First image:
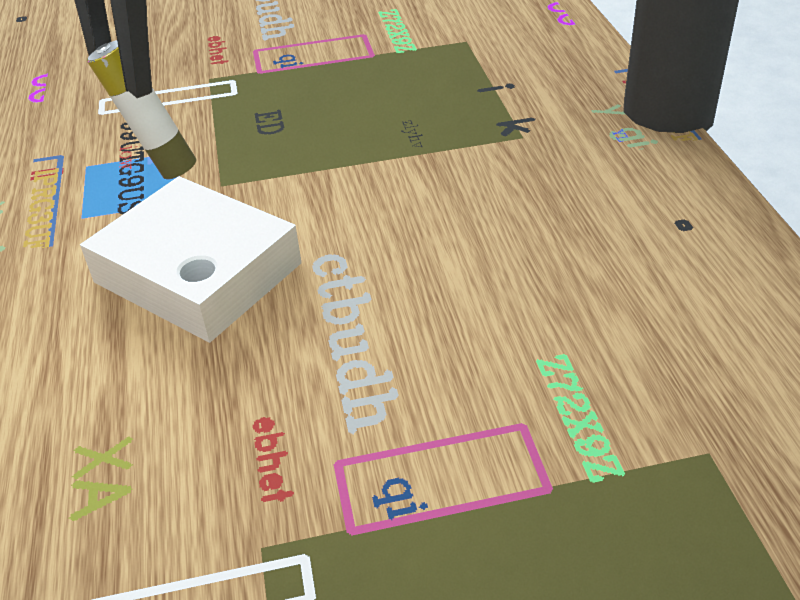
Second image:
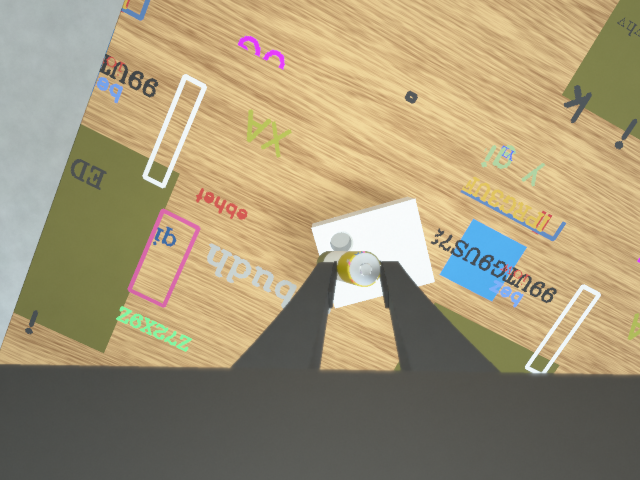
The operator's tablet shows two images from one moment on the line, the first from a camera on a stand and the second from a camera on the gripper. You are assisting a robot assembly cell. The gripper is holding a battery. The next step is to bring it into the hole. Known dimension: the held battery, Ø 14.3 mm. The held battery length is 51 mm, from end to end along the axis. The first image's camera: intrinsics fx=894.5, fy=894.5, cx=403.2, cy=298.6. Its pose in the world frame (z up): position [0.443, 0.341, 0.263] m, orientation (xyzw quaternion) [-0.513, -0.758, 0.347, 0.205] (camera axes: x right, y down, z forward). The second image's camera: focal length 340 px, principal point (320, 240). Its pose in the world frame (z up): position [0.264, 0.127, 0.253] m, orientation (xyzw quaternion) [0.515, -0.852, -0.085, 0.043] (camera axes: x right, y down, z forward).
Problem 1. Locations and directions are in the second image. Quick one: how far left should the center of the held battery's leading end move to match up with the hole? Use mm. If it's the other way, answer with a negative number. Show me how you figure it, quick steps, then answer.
Leading end at (329, 264), hole at (340, 243)
Gap along the axis ≈ 54.6 mm
Pushed straight in, it lands at (328, 243)
Its miss has a component of 12.7 px left
Scale that way ≈ 1.44 px/mm
Offset = 12.7 / 1.44 = 8.8 mm
=> -8.8
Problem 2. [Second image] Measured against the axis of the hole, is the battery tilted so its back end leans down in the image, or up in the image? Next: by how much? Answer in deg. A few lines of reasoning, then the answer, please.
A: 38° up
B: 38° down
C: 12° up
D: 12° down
Leading end at (329, 264)
50 mm back along its center line: (365, 269)
If it were straight, that would be at (331, 297)
The difference has a component of 25.8 px up in the image
At about 2.44 px/mm, that's 25.8 / 2.44 = 10.6 mm
Its back end leans asin(10.6 / 50) = 12° that way, so its leading end points down in the image
=> C
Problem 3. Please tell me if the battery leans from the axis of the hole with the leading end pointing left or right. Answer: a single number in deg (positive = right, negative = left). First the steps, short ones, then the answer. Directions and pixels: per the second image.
Leading end at (329, 264)
50 mm back along its center line: (365, 269)
If it were straight, that would be at (331, 297)
The difference has a component of 34.1 px right
At about 2.55 px/mm, that's 34.1 / 2.55 = 13.4 mm
Its back end leans asin(13.4 / 50) = 16° that way, so its leading end points left
=> -16
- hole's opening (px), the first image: (196, 268)
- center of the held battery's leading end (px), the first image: (180, 168)
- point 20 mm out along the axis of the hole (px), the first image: (187, 231)
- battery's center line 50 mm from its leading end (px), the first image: (104, 50)
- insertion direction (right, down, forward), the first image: [0.05, 0.74, 0.68]
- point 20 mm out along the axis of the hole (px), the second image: (342, 249)
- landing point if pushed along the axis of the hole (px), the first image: (208, 278)
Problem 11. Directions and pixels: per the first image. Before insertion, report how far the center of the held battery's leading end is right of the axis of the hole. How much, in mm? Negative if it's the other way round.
+3.5
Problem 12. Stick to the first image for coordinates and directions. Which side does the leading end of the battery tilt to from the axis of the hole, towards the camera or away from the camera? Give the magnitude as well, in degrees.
towards, 11°
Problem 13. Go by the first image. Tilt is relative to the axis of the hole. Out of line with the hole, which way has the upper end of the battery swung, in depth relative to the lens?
Away from the lens
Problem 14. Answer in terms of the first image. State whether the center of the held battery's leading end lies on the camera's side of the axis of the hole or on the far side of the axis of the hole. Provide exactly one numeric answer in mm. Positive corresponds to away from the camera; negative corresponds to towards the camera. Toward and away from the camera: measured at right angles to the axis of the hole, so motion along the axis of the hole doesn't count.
-8.1
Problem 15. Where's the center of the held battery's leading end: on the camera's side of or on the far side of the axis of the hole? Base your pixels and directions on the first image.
camera's side
